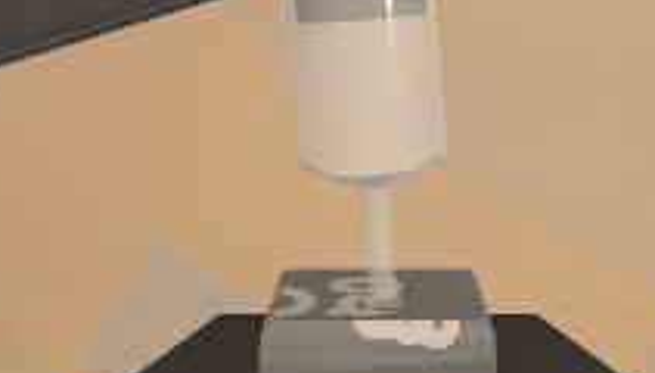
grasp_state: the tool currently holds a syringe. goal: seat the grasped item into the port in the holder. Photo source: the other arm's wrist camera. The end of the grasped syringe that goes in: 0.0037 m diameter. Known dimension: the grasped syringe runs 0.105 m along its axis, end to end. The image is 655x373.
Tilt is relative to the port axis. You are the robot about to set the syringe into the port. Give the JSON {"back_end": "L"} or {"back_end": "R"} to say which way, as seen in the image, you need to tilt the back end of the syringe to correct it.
{"back_end": "R"}
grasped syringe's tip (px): (383, 295)
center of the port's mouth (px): (382, 303)
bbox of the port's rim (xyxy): [362, 296, 402, 310]
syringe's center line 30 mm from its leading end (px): (364, 44)
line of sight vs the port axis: 70 deg
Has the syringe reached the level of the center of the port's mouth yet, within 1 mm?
yes
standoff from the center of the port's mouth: 0.3 mm
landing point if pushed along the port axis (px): (383, 297)
